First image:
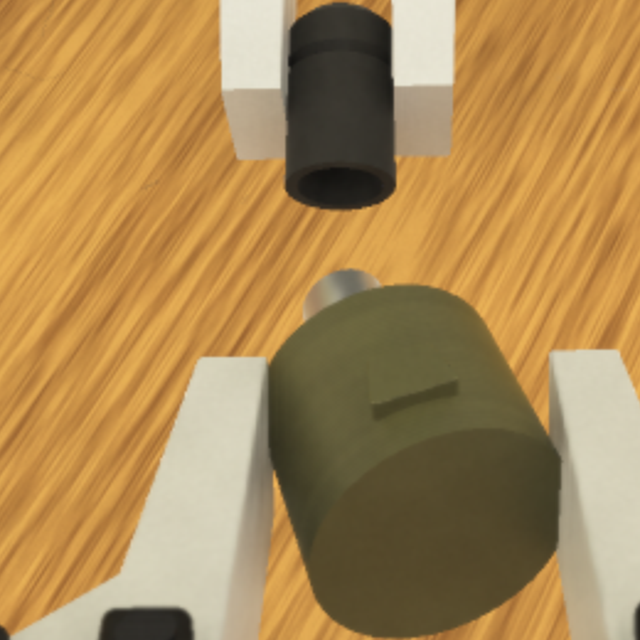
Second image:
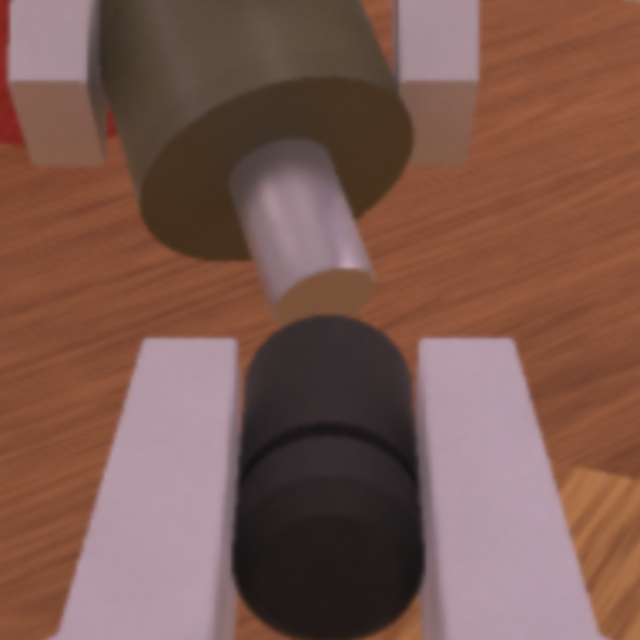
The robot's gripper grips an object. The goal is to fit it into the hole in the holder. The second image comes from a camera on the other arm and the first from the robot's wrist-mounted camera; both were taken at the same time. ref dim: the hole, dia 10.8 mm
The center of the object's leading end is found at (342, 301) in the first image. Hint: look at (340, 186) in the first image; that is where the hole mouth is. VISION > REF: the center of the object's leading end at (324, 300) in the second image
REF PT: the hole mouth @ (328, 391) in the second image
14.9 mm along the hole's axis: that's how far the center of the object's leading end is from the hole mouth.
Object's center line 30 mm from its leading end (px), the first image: (423, 489)
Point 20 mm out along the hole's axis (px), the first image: (339, 343)
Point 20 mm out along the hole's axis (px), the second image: (328, 272)
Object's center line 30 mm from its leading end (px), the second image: (236, 52)
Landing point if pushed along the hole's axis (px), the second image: (324, 391)
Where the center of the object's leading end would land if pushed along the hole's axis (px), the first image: (342, 186)
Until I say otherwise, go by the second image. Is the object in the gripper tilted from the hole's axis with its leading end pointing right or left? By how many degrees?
Right, 17°
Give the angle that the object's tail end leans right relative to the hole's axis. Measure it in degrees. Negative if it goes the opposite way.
-17
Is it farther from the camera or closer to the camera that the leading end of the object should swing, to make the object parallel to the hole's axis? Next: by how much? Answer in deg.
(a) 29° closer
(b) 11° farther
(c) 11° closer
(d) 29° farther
a
